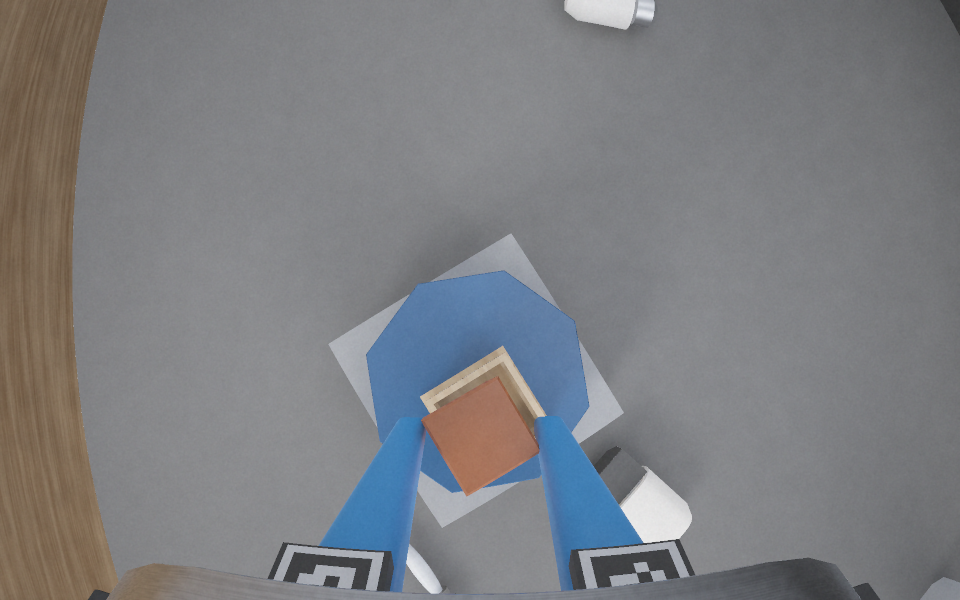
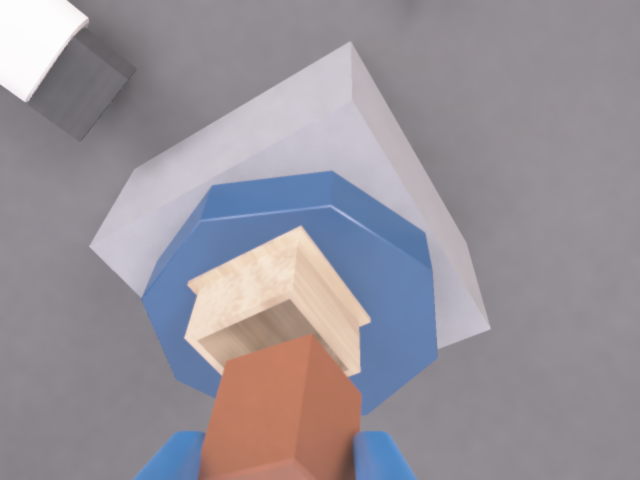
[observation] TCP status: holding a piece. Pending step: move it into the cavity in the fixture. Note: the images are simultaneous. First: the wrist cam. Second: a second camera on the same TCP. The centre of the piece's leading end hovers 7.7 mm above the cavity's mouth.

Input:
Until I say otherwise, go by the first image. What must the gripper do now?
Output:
Swing the piece's tail end 3.7 degrees left and 3.9 degrees down in the image, pivoting on its leading end. Move the piece 4.9 mm right and 2.9 mm up in the image. Then slide it straight in.
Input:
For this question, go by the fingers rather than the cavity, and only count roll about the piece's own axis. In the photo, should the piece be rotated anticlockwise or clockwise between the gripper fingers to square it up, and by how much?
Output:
It should be rotated 30.0° clockwise between the fingers.
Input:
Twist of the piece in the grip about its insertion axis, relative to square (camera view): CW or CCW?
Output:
CCW
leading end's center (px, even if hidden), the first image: (472, 430)
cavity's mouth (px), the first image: (490, 417)
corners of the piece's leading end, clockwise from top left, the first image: (425, 418), (484, 384), (519, 442), (460, 477)
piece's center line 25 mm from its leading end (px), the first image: (482, 436)
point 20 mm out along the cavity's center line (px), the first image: (494, 424)
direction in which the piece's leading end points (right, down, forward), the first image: [-0.10, 0.21, 0.97]
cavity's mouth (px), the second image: (273, 355)
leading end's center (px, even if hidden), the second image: (295, 375)
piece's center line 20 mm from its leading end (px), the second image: (279, 472)
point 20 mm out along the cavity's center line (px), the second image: (263, 438)
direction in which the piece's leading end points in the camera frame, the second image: [0.10, -0.63, 0.77]
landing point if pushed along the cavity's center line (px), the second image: (297, 346)
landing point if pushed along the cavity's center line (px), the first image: (472, 427)
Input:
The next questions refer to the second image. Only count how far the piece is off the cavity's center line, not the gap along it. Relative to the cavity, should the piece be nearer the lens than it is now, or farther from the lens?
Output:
Farther
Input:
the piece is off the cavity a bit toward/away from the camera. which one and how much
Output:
toward, 3.4 mm
